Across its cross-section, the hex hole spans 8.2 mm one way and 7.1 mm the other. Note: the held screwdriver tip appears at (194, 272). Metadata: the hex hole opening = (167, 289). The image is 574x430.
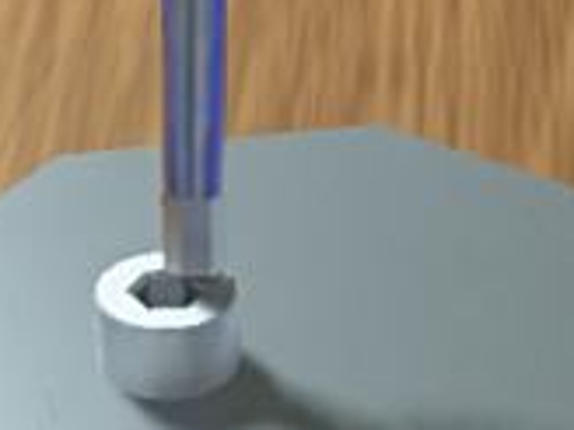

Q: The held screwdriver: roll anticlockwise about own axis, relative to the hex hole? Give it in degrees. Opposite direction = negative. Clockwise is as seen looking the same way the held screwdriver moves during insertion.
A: +1.2
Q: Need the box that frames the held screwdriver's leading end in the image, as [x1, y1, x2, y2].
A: [168, 265, 220, 279]
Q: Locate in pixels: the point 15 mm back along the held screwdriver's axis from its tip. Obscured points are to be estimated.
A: (194, 150)
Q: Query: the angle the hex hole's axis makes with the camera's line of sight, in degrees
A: 56.8
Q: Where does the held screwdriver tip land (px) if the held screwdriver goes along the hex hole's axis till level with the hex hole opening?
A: (194, 279)
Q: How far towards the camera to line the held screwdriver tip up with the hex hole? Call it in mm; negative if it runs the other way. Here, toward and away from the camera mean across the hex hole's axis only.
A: +2.0
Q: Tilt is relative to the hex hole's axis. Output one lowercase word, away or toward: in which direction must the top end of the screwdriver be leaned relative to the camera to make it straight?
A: toward
